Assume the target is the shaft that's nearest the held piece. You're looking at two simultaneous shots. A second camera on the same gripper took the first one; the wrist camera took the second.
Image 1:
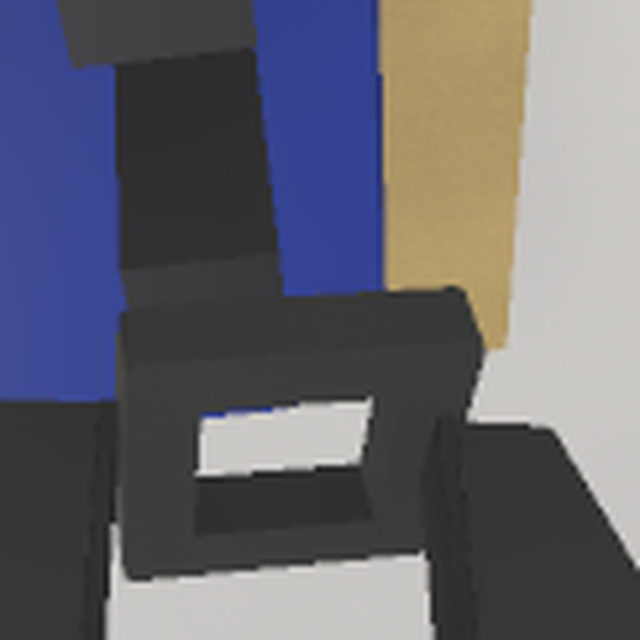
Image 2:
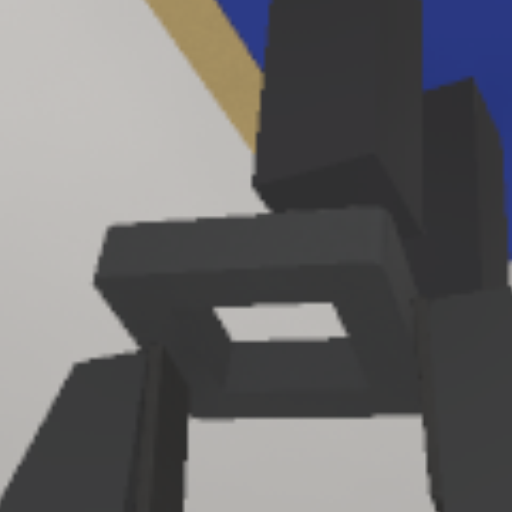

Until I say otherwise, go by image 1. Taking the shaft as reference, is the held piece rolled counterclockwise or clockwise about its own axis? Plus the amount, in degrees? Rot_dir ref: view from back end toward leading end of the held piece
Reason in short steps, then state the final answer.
Across its leading end, its midline runs from x=115, y=423 to x=438, y=399
Matched to the shaft, that would run from x=117, y=442 to x=440, y=380
So it's rolled about 10° clockwise
Final answer: 10° clockwise
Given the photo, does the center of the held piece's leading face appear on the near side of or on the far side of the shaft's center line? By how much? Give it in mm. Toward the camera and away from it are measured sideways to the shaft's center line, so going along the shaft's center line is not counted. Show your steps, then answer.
Image 1: leading end at x=280, y=411, shaft at x=208, y=316
Image 2: leading end at x=282, y=297, shaft at x=339, y=211
Let g be the gap along the axis, d the offset away from image 1's camera, and s the offset to the right in image 1
s ≈ 4.1 mm
In image 1 it looks 6.2 mm out along the axis: 0.74 g + 0.68 d - 0.02 s = 6.2
In image 2 it looks 6.6 mm out along the axis: 0.76 g - 0.6 d + 0.26 s = 6.6
Solving: g = 7.8 mm, d = 0.7 mm
Final answer: 0.7 mm to the far side
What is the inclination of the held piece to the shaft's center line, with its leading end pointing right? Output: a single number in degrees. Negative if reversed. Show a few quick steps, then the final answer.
Leading end at x=280, y=411
10 mm back along its center line: x=309, y=539
If it were straight, that would be at x=294, y=543
The difference has a component of 15.5 px right
At about 16.88 px/mm, that's 15.5 / 16.88 = 0.9 mm
Its back end leans asin(0.9 / 10) = 5° that way, so its leading end points left
Final answer: -5
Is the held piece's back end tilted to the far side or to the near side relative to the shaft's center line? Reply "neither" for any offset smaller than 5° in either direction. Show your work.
If it were straight, the held piece would be seen about 51° from end-on
It's seen about 51° from end-on
Its back end leans 51 - 51 = 0°
Final answer: neither
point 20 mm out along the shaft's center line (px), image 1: x=227, y=573
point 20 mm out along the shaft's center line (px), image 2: x=329, y=431
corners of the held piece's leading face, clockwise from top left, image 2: x=102, y=222, x=388, y=202, x=442, y=363, x=200, y=370
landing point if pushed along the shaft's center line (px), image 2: x=288, y=217
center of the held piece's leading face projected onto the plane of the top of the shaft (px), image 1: x=270, y=318
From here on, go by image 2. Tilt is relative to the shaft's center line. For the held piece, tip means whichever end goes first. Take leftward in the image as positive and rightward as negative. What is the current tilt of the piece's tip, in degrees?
-4°
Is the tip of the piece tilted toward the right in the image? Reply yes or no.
yes
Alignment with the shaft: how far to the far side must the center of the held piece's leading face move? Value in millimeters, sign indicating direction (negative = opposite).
-1.1
